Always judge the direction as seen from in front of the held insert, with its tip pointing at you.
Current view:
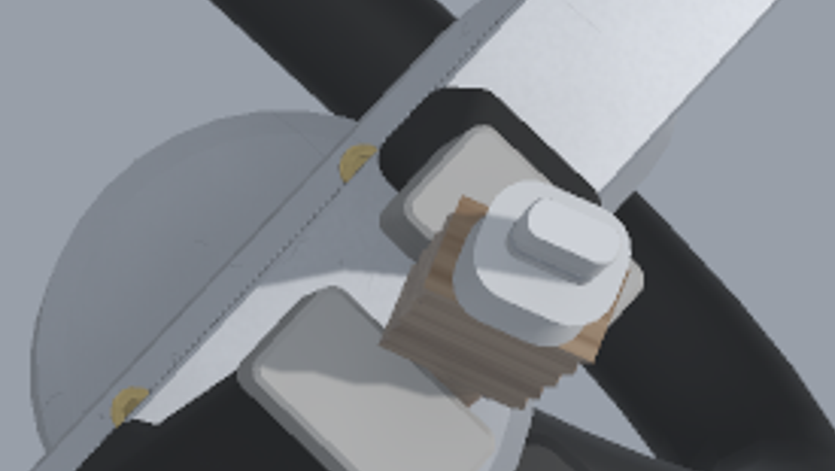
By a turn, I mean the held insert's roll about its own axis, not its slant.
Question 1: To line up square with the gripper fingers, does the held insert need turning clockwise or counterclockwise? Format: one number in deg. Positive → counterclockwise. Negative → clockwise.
-19
